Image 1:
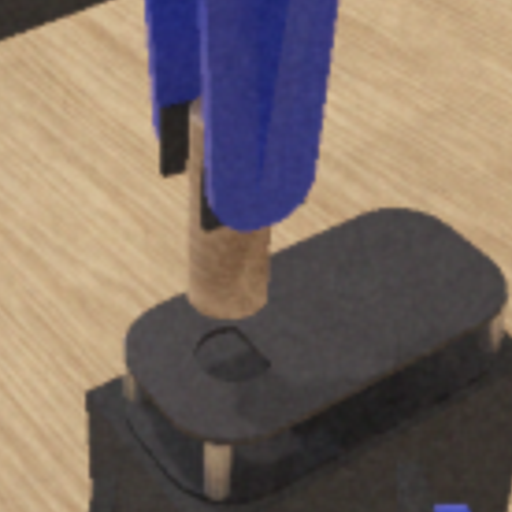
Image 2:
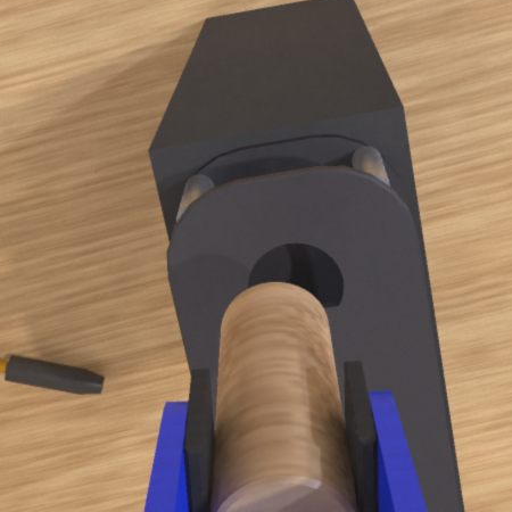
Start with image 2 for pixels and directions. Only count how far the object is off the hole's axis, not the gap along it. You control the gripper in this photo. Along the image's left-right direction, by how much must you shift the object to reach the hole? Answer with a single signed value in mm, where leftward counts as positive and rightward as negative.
-3 mm
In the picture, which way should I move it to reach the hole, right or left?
right
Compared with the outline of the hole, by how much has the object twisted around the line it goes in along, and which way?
Anticlockwise, 6°.
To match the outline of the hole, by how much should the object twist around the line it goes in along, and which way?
Clockwise, 6°.
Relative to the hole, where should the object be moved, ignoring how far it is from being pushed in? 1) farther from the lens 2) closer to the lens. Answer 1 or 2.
1
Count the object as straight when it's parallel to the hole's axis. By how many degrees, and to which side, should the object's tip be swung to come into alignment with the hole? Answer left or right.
2 degrees, right
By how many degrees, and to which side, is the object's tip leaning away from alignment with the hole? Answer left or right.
2 degrees, left
